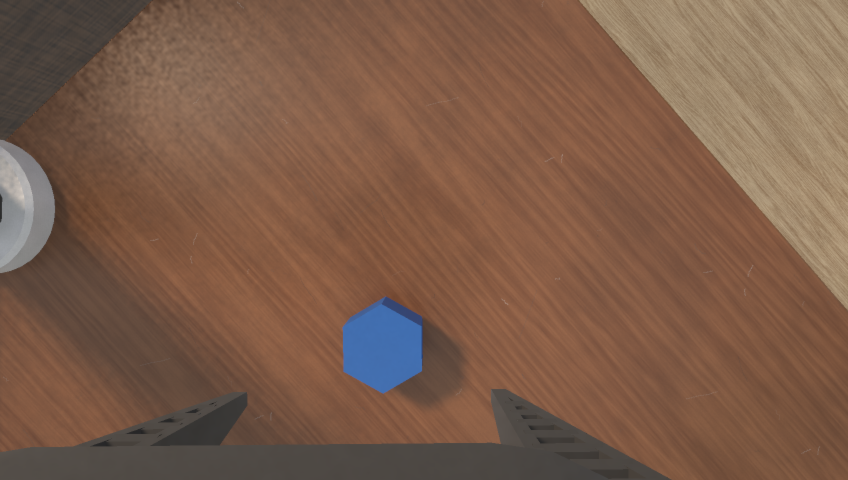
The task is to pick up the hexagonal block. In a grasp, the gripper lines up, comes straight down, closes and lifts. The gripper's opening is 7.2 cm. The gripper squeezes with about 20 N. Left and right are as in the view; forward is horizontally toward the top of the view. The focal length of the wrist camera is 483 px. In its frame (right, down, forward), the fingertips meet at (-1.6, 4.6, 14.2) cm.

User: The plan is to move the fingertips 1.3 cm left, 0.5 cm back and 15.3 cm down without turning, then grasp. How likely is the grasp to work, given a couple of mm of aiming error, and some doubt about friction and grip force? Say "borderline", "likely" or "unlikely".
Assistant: unlikely

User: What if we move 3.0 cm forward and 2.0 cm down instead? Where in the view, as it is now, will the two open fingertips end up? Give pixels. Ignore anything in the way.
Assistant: (268, 287) and (484, 284)

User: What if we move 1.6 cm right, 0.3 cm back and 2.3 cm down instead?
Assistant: (320, 382) and (530, 380)

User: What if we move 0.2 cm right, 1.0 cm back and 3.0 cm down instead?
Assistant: (284, 393) and (484, 390)

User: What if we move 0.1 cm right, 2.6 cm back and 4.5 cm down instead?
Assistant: (296, 420) and (479, 418)

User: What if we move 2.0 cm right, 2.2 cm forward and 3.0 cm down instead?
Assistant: (335, 304) and (538, 301)

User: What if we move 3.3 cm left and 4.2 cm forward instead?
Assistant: (133, 255) and (379, 251)

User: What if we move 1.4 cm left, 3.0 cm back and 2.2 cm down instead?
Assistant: (232, 459) and (441, 457)
